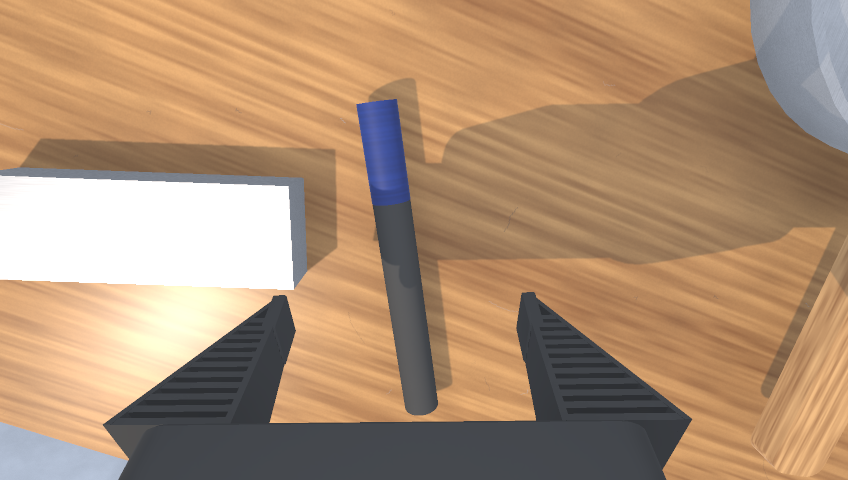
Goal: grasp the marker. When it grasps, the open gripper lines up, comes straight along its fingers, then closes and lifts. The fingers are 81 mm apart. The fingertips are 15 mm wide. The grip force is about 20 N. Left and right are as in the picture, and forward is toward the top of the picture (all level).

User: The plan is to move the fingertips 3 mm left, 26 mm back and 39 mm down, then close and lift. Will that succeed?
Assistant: Yes.

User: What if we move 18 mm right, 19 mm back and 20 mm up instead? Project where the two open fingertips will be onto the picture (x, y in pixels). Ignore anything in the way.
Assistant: (333, 393) and (583, 390)

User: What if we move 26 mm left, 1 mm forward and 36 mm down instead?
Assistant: (254, 275) and (440, 272)

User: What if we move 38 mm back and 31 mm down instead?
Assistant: (318, 360) and (499, 358)

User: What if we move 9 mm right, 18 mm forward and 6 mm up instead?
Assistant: (307, 270) and (550, 267)

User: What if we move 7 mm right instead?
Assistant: (312, 313) and (539, 310)
